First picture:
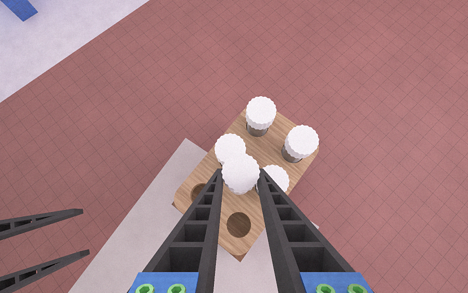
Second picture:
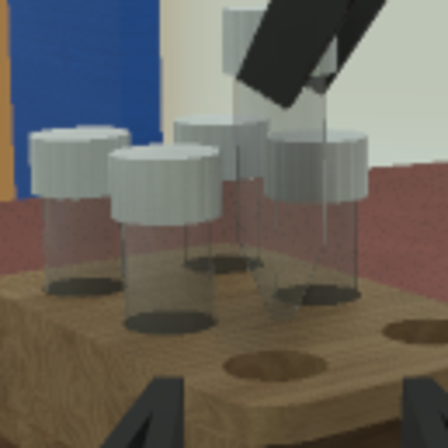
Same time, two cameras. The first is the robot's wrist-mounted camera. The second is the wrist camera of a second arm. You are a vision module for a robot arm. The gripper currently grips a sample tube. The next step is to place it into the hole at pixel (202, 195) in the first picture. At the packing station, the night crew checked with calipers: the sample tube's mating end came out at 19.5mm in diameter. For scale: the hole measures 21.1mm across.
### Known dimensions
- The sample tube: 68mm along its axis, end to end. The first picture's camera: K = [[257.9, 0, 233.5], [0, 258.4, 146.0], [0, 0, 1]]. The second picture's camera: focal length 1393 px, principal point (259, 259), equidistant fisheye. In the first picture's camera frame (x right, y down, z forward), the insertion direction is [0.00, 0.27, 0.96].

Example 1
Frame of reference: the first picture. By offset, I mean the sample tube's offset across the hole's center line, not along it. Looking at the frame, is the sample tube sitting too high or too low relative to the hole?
Too high
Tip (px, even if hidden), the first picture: (238, 185)
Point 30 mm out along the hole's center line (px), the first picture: (197, 191)
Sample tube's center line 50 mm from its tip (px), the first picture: (240, 176)
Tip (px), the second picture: (282, 318)
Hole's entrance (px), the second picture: (275, 365)
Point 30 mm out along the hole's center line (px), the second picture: (273, 216)
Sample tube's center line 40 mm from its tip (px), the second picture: (280, 139)
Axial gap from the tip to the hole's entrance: 0.5 mm
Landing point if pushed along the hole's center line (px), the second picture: (282, 321)
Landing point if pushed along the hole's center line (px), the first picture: (238, 185)
